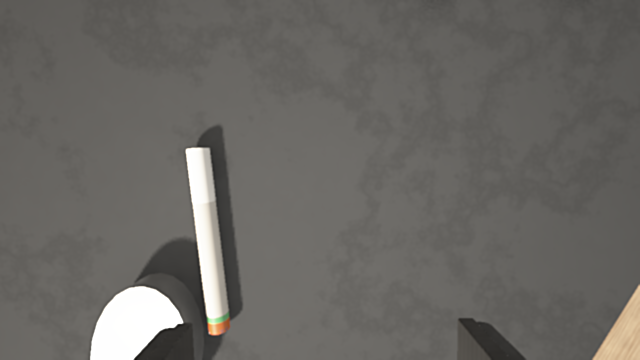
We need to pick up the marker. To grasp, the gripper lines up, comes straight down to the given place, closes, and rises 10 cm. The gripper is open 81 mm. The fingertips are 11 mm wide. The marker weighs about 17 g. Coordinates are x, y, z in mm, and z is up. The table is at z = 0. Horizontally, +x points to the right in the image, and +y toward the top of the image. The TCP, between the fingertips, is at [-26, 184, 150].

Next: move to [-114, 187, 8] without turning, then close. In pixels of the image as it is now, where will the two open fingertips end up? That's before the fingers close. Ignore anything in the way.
[153, 228] and [259, 226]

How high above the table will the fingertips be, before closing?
8 mm

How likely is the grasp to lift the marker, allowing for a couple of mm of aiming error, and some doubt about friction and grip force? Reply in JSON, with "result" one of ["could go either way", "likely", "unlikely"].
{"result": "could go either way"}

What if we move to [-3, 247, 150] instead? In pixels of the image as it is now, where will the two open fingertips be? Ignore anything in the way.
[263, 136] and [541, 130]

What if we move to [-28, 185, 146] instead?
[193, 333] and [444, 329]
